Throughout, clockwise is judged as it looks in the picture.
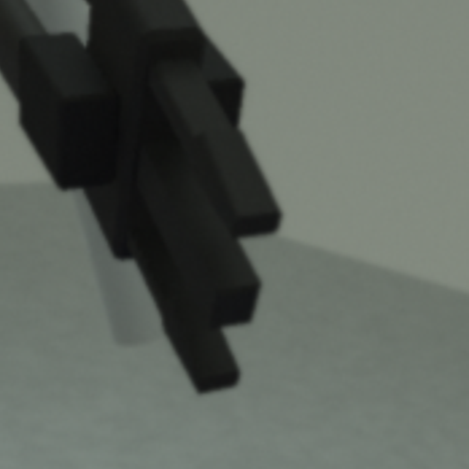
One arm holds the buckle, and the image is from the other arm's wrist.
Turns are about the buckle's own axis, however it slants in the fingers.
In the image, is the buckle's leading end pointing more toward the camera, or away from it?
toward
